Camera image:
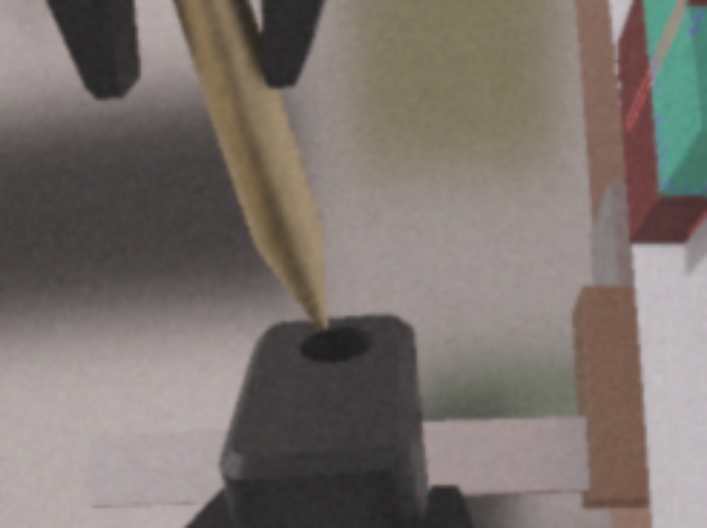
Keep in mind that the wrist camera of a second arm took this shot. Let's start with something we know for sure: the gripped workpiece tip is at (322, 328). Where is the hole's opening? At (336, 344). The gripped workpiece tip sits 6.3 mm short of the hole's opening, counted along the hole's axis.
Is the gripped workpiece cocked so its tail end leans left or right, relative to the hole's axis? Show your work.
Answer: Leading end at (322, 328)
20 mm back along its center line: (242, 97)
If it were straight, that would be at (294, 89)
The difference has a component of 53.2 px left
At about 13.39 px/mm, that's 53.2 / 13.39 = 4.0 mm
Its tail end leans asin(4.0 / 20) = 12° that way, so its leading end points right
Answer: left
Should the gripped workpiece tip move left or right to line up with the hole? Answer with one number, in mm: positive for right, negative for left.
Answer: +1.0
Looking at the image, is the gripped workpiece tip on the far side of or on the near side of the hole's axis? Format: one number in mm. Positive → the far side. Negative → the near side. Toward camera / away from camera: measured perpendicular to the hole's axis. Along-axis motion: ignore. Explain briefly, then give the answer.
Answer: Leading end at (322, 328), hole at (336, 344)
Gap along the axis ≈ 6.3 mm
Pushed straight in, it lands at (332, 394)
Its miss has a component of 48.4 px to the near side
Scale that way ≈ 5.34 px/mm
Offset = 48.4 / 5.34 = 9.1 mm
Answer: -9.1
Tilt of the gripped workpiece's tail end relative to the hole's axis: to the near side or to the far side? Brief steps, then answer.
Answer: If it were straight, the gripped workpiece would be seen about 64° from end-on
It's seen about 72° from end-on
Its tail end leans 72 - 64 = 8° to the far side, so its leading end points to the near side
Answer: far side
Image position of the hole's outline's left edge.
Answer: (299, 349)
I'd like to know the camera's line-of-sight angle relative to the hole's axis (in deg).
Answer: 63°
